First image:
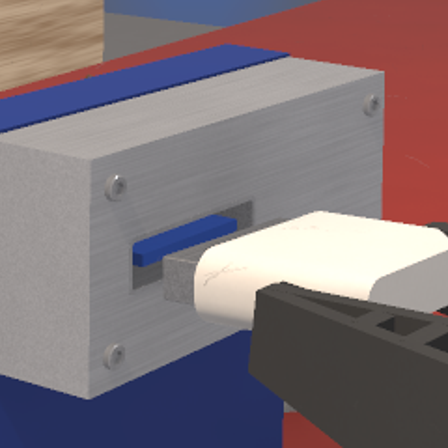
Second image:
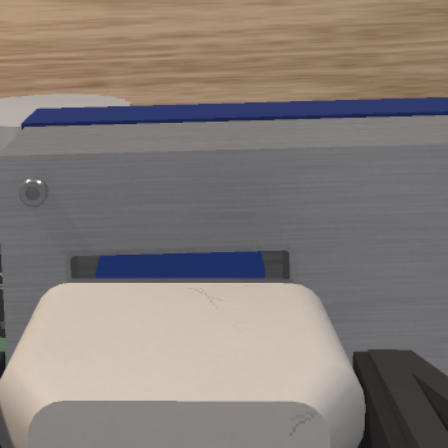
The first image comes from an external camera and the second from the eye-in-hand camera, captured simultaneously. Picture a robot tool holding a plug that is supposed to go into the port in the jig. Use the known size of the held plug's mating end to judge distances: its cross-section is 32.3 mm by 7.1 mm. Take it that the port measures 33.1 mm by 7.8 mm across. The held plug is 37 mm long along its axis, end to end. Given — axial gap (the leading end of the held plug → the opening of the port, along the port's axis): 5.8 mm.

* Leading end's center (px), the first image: [222, 256]
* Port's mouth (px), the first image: [194, 243]
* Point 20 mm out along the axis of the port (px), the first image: [294, 265]
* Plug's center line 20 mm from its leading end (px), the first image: [323, 274]
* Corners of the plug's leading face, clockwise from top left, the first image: [161, 255], [279, 216], [279, 257], [162, 299]
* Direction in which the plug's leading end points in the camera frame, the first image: [-0.83, -0.04, 0.56]
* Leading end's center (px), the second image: [180, 301]
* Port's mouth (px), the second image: [180, 278]
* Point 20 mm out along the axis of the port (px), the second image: [180, 339]
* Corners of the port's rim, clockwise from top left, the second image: [70, 256], [289, 250], [290, 300], [72, 305]
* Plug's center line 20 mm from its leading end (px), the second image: [179, 364]
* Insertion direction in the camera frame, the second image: [0.00, -0.11, 0.99]
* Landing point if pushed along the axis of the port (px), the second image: [180, 285]
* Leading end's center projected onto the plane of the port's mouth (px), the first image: [194, 250]
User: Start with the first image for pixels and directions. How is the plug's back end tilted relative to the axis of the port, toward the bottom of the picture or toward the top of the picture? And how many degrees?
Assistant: 2° up
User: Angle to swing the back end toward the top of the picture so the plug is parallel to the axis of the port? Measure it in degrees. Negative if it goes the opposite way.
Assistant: -2
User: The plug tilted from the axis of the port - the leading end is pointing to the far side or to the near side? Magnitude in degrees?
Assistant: 1° to the far side
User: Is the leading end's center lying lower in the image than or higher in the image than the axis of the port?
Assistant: Lower
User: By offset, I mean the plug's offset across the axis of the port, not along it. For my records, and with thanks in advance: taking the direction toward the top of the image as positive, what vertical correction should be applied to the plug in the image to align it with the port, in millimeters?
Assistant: +1.1 mm
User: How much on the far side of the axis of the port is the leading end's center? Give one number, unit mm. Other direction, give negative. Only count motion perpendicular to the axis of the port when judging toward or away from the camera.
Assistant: 0.4
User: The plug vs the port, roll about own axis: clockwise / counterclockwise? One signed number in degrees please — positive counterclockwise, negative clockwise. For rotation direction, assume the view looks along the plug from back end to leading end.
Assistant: -2
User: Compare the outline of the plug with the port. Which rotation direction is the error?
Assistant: Clockwise
